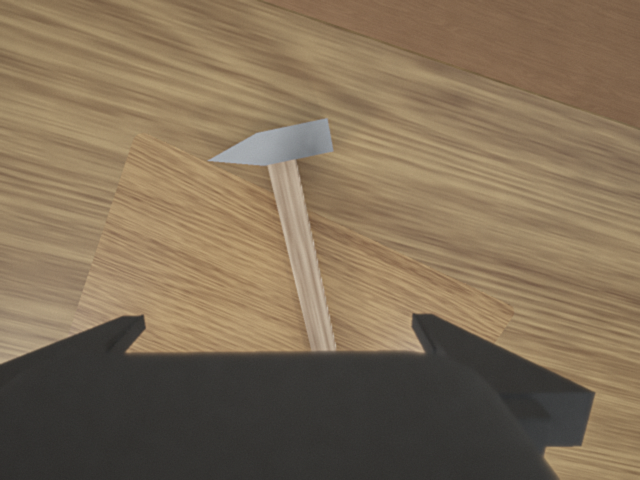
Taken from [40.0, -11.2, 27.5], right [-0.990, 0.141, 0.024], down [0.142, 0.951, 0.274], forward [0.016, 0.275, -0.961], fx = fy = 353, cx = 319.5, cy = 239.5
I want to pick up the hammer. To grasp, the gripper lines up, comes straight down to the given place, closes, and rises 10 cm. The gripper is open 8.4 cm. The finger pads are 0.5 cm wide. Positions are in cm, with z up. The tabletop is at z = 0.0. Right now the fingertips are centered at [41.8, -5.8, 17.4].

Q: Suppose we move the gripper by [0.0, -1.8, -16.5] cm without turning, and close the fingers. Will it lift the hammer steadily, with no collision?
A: Yes
